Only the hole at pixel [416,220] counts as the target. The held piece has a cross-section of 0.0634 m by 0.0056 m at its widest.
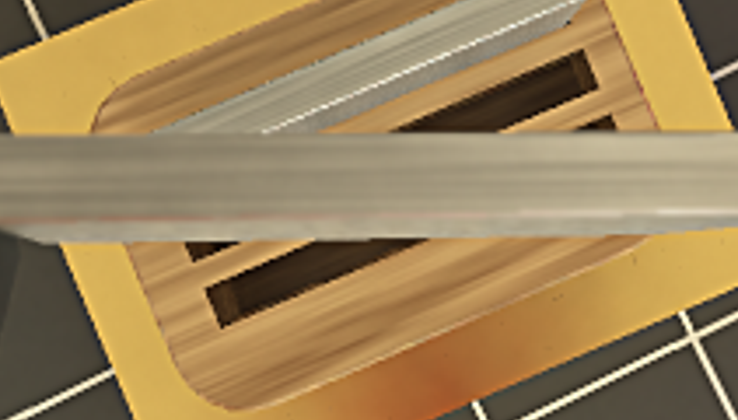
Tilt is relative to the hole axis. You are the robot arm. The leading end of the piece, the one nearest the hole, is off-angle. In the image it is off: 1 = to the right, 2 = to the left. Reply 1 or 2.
2

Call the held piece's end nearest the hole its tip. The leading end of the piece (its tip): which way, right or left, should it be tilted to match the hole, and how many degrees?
Right, 9°

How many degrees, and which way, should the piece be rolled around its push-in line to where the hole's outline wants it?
22° counterclockwise.

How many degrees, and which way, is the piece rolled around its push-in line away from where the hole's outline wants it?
22° clockwise.

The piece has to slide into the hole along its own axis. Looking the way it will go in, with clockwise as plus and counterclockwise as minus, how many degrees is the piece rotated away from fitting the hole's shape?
+22°

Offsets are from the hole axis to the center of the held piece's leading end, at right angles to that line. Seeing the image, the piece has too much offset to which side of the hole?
The left

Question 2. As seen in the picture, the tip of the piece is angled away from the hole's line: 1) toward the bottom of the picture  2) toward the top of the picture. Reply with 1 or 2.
1

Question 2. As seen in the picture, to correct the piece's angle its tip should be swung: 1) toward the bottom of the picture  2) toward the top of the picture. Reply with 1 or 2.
2

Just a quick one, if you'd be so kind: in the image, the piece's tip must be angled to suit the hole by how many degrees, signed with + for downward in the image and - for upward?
-3°

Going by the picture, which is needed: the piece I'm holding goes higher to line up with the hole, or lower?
lower

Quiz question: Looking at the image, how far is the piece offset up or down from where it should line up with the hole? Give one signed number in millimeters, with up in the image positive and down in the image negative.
+2.9 mm

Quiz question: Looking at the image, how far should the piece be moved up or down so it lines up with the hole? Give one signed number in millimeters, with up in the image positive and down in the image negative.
-2.9 mm
